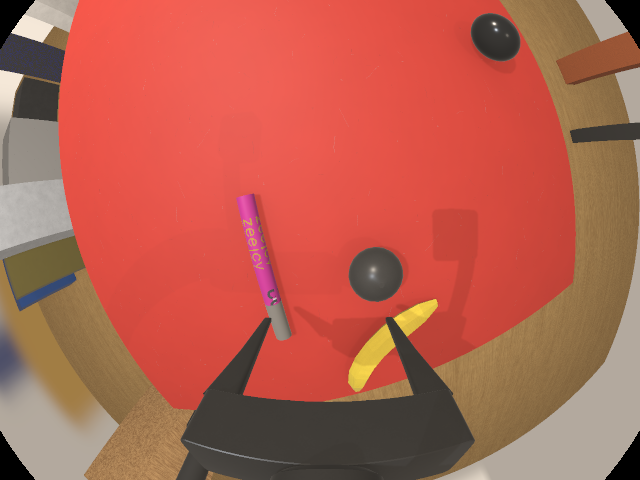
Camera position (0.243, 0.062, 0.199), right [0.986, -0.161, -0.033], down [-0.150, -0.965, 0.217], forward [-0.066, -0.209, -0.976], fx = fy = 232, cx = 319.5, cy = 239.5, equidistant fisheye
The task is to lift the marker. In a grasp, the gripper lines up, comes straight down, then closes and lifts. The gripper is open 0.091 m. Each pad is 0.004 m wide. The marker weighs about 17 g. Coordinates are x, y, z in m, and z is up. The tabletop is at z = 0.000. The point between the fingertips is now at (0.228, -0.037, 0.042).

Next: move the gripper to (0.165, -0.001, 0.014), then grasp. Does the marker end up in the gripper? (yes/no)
no

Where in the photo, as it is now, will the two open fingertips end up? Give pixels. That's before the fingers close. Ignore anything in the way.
(208, 274) and (303, 276)

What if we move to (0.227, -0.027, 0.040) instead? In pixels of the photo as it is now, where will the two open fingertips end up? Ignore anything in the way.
(268, 307) and (382, 307)

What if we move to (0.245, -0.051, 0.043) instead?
(295, 332) and (406, 329)

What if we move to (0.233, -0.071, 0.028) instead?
(288, 342) and (388, 340)
